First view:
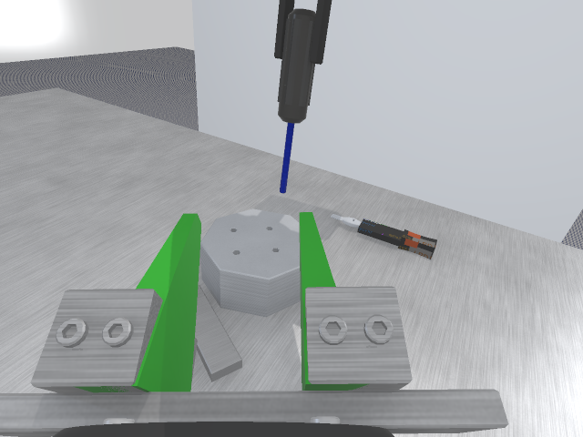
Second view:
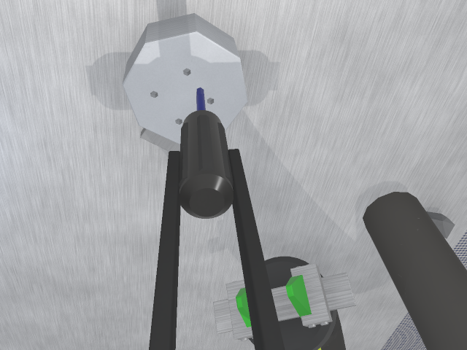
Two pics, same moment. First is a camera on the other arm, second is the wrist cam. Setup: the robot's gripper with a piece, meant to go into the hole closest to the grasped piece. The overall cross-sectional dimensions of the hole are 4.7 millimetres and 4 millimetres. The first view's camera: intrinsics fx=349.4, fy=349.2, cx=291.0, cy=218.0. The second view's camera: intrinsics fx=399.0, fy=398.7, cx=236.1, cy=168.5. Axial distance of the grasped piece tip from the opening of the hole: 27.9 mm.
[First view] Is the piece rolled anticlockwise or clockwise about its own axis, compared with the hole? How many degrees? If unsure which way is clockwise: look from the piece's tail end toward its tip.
Can't tell exactly from this view: probably between 35 degrees clockwise and 1 degree clockwise. I'd look again from closer, or from another side.
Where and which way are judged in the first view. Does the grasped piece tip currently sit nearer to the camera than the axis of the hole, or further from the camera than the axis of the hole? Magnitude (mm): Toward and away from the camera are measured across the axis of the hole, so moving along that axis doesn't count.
0.3 mm further
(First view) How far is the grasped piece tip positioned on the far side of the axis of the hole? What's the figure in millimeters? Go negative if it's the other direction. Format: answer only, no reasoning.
0.3
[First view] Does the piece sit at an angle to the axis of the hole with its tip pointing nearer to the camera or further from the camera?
nearer
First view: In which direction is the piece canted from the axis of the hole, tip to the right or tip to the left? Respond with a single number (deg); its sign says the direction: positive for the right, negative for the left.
-2
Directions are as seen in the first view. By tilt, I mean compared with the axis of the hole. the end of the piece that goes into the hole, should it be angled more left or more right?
right
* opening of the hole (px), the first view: (269, 228)
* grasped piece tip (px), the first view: (282, 192)
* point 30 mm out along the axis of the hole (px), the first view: (272, 188)
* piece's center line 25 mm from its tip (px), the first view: (287, 153)
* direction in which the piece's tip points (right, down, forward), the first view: [-0.12, 0.90, 0.41]
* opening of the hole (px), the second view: (187, 72)
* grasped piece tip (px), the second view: (200, 90)
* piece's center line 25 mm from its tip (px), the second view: (201, 109)
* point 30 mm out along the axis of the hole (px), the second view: (188, 98)
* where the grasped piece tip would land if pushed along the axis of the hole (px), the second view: (197, 67)
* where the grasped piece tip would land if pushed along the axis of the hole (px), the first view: (279, 228)
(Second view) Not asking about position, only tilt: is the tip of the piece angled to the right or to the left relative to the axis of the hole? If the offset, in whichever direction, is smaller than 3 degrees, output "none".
none
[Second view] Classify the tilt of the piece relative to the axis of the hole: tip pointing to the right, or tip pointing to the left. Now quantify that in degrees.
1 degree right
